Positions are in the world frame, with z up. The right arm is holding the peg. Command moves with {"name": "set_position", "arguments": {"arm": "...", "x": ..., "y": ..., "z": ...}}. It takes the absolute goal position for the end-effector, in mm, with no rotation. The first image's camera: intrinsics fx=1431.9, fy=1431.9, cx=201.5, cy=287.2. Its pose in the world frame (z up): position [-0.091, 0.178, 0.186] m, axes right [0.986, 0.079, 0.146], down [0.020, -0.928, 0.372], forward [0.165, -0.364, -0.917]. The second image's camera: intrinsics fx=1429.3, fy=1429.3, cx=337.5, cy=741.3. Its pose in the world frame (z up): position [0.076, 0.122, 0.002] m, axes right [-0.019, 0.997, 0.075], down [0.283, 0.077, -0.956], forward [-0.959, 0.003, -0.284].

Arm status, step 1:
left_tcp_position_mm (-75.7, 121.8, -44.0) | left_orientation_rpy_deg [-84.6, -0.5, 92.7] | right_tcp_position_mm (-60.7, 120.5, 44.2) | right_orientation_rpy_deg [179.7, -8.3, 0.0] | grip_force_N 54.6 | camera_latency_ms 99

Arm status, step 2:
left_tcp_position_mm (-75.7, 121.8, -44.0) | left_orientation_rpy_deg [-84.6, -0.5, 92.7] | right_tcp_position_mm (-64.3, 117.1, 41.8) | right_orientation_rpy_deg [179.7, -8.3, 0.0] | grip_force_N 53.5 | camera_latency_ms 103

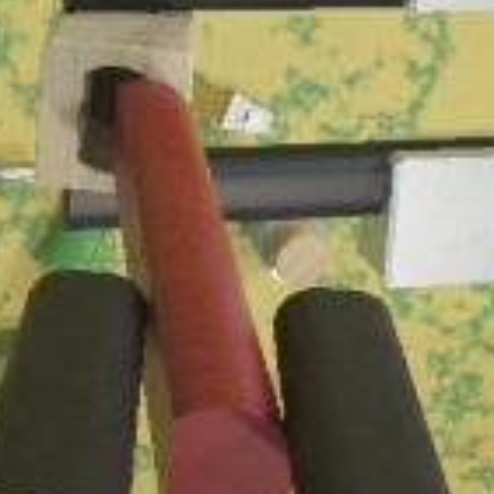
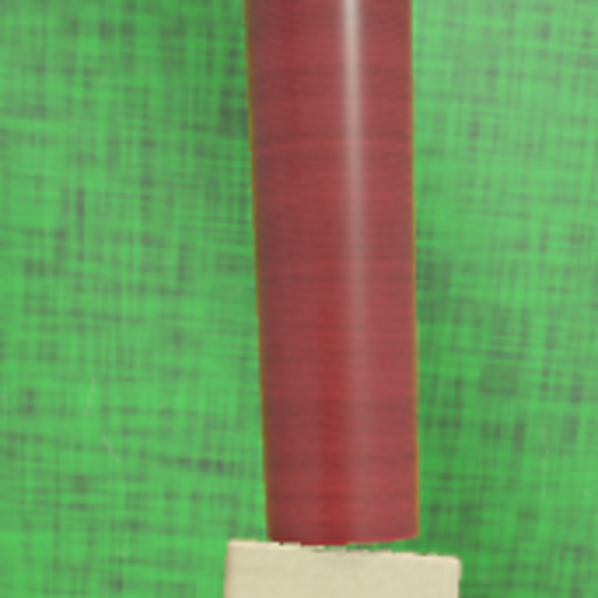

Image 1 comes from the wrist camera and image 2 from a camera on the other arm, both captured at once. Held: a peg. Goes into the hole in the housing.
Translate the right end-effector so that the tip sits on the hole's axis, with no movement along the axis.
{"name": "set_position", "arguments": {"arm": "right", "x": -68.9, "y": 117.5, "z": 41.1}}
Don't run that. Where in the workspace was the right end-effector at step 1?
(-60.7, 120.5, 44.2)
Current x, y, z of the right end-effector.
(-64.3, 117.1, 41.8)
